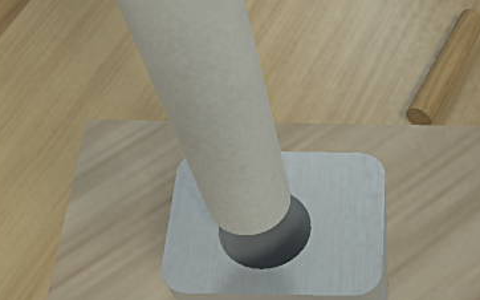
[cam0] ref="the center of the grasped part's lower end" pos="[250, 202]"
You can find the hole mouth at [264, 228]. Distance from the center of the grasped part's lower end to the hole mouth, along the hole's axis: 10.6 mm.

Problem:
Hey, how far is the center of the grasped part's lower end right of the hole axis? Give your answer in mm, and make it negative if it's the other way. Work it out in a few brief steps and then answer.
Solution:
Leading end at [250, 202], hole at [264, 228]
Gap along the axis ≈ 10.6 mm
Pushed straight in, it lands at [259, 231]
Its miss has a component of 5.8 px left
Scale that way ≈ 5.03 px/mm
Offset = 5.8 / 5.03 = 1.2 mm
Answer: -1.2
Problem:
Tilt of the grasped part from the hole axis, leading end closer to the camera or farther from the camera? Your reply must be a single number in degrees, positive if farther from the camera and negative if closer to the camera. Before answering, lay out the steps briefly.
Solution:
If it were straight, the grasped part would be seen about 35° from end-on
It's seen about 35° from end-on
Its back end leans 35 - 35 = 0°
Answer: 0
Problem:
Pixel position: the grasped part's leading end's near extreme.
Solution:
[260, 232]
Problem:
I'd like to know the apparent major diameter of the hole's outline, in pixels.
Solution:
93
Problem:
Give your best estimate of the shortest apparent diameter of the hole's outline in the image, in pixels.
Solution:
79
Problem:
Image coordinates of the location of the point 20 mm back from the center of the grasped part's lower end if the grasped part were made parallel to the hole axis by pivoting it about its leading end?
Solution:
[227, 133]
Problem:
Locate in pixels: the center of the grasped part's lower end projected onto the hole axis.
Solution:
[255, 198]
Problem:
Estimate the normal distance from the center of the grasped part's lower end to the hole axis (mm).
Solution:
1.2
